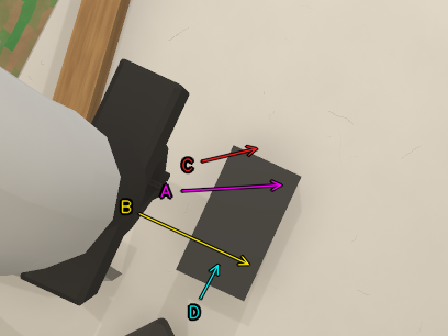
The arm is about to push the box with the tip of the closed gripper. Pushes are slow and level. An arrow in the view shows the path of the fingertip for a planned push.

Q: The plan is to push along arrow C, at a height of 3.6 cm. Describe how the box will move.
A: It slides, and turns clockwise by about 25° (seen from above).
